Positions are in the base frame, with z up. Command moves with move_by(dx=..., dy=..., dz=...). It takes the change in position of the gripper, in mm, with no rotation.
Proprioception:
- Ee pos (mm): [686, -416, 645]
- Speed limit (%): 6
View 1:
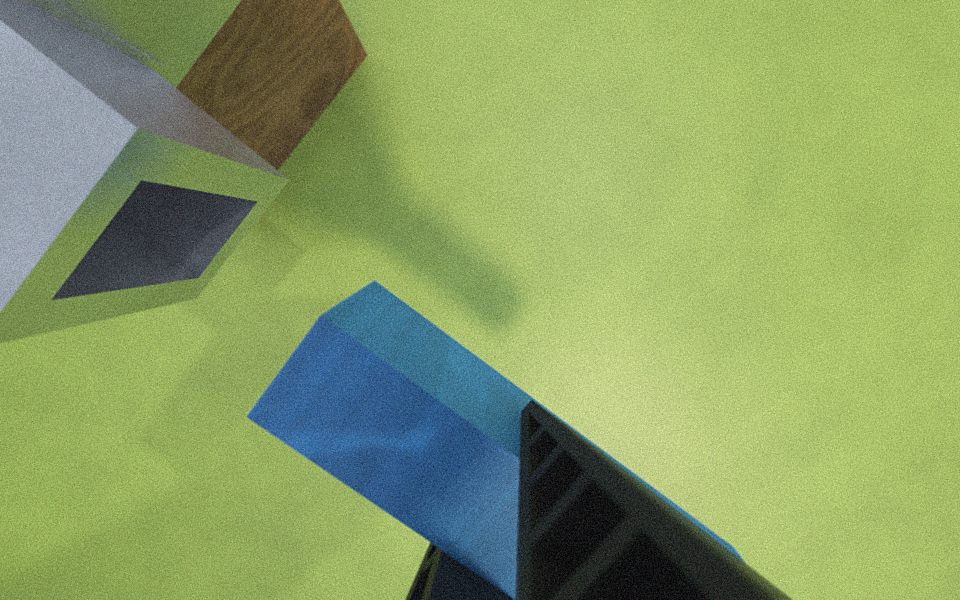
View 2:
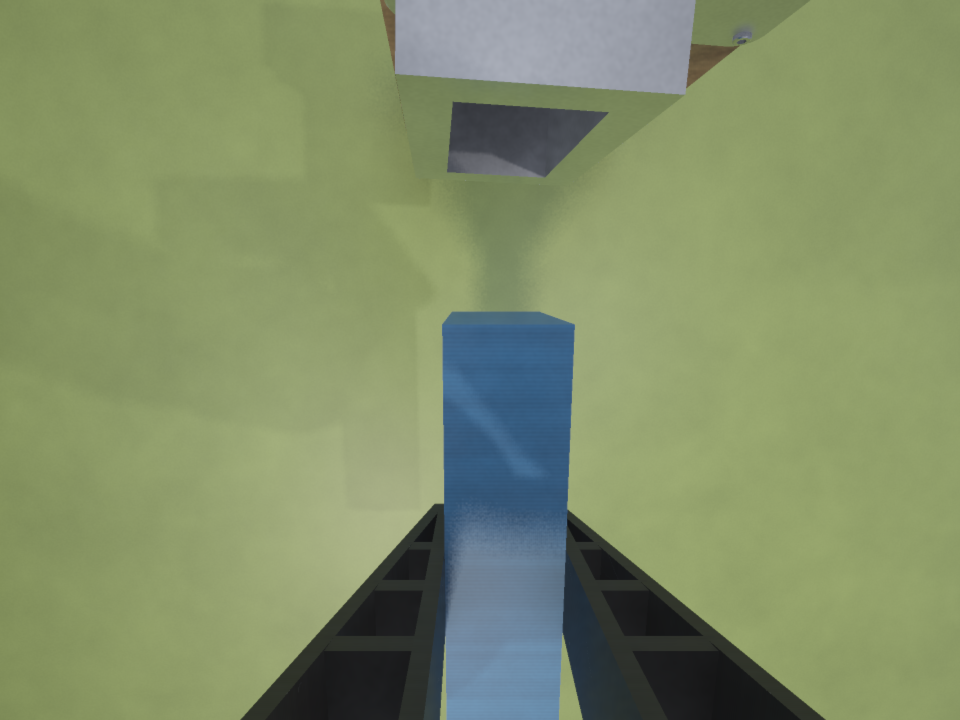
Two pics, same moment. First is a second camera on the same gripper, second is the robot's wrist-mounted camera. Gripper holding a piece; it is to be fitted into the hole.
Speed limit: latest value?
6%
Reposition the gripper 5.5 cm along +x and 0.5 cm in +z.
move_by(dx=55, dy=0, dz=5)
